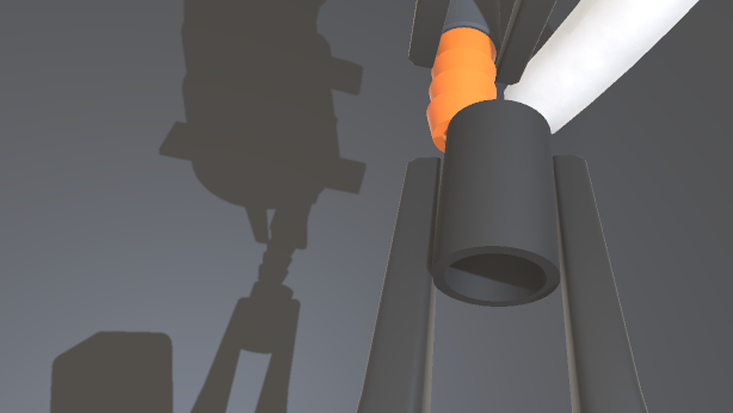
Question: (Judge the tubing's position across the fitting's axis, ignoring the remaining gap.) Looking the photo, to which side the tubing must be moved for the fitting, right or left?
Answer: Left

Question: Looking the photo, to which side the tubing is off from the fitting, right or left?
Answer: Right

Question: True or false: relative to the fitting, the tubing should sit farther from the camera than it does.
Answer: True

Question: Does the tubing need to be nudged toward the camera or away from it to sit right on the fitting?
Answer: Away from it

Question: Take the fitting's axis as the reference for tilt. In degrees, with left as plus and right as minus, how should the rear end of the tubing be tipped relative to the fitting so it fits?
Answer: -2°
